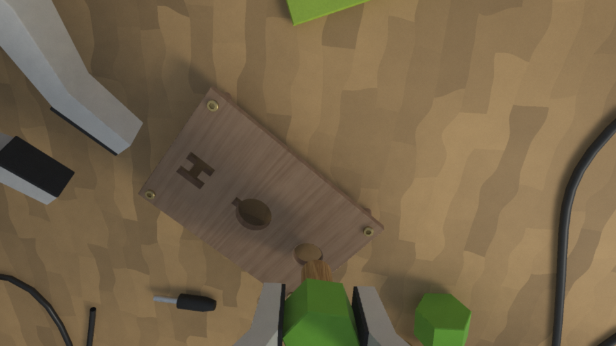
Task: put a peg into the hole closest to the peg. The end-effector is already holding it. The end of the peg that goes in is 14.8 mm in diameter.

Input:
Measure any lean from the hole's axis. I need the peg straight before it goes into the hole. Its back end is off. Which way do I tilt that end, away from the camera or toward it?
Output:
Away from the camera.
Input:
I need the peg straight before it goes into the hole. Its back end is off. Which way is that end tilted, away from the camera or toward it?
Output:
Toward the camera.
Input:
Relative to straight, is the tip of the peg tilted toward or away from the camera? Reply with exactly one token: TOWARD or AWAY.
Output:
AWAY
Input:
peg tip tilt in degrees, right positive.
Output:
-7
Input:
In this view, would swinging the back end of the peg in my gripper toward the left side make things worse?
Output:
No
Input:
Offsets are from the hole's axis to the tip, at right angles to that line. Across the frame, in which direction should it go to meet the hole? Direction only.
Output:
left
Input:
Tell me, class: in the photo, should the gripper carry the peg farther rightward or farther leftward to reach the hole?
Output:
It should carry it farther leftward.
